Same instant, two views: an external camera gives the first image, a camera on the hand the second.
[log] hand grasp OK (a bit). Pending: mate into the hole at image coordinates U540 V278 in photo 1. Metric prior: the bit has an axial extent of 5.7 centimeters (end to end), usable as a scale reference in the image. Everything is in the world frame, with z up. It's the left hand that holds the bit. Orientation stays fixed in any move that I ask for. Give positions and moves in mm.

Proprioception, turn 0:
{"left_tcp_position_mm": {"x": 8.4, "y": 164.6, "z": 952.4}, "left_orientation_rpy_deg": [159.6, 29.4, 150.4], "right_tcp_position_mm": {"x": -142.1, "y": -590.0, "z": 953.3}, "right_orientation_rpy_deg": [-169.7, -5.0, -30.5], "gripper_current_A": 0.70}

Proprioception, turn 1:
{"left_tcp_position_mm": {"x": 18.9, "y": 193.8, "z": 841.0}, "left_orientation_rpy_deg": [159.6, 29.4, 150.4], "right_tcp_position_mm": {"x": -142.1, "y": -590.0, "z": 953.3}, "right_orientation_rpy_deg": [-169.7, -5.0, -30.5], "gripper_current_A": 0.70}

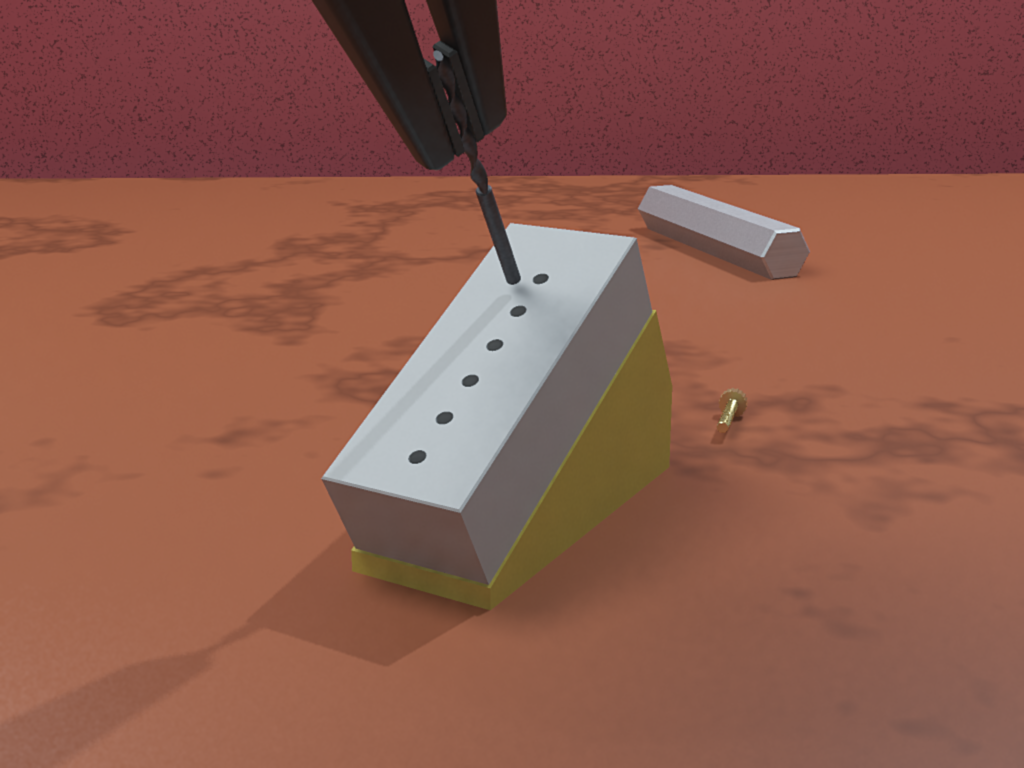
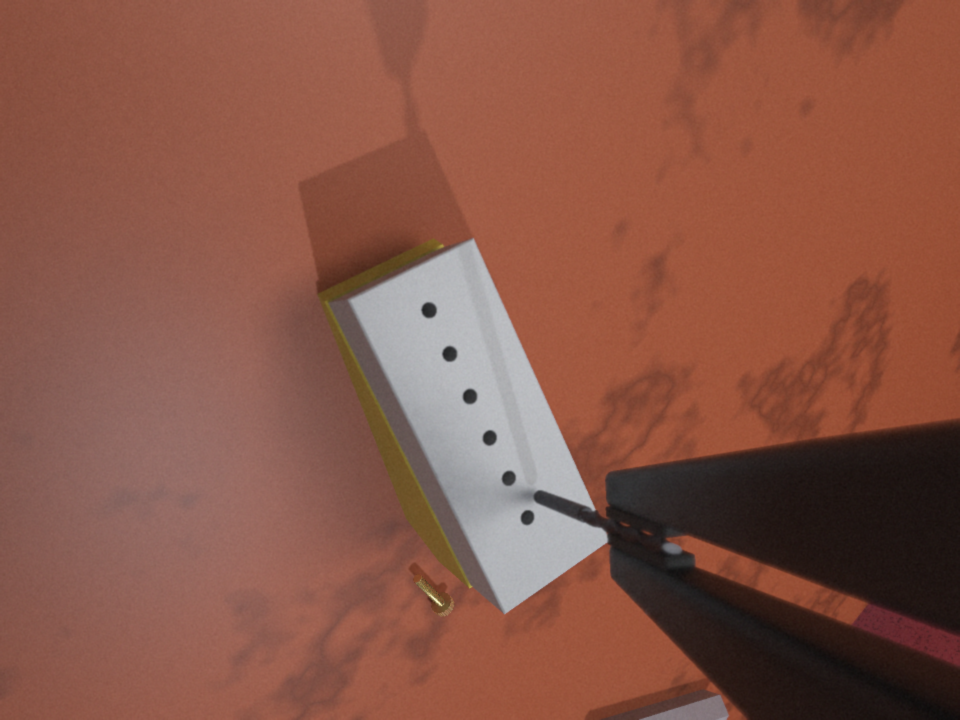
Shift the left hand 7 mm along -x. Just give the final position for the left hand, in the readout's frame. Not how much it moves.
{"x": 11.9, "y": 193.8, "z": 841.0}
